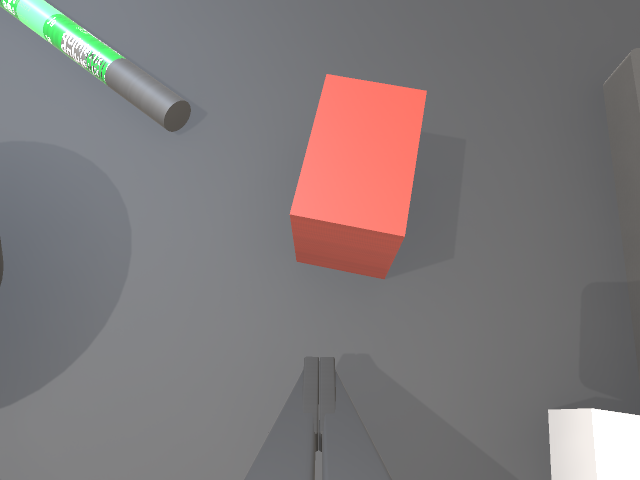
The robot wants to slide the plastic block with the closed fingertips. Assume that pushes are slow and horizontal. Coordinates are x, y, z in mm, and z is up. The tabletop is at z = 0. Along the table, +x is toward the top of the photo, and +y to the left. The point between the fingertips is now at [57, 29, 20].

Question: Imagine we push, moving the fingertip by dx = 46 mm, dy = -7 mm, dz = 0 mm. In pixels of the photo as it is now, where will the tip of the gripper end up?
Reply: [337, 239]

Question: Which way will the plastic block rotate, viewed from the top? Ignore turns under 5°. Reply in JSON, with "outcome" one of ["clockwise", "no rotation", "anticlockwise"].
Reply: {"outcome": "no rotation"}

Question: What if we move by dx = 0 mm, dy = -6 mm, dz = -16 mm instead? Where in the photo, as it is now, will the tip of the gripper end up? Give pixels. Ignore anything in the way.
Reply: [335, 370]

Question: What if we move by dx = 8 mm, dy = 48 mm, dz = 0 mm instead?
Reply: [182, 341]
